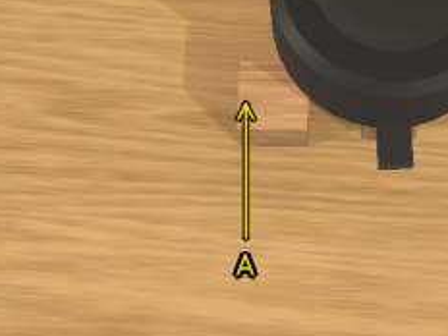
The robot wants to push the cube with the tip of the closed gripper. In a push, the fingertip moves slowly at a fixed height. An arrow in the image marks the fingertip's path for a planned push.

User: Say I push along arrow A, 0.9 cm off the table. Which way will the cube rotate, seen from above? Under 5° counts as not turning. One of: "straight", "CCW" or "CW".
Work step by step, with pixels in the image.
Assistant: The push goes from (245, 238) to (245, 103).
In the image, it goes mostly up.
The center of mass is at (273, 104). Projected to the push's height, it's at (274, 108).
The push's line passes left of the center of mass.
Pushing up, left of the center of mass, turns it clockwise.
Answer: CW
